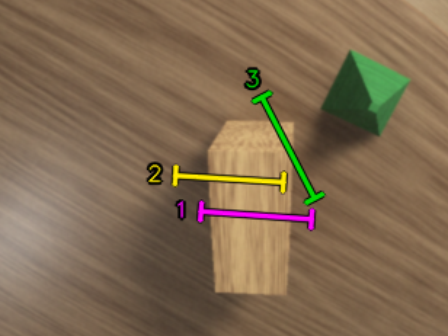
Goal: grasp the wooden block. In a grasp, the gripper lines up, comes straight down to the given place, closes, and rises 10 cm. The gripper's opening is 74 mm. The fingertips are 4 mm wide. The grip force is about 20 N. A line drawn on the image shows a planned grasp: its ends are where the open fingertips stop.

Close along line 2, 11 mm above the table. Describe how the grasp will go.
A finger hits the wooden block on the way in.
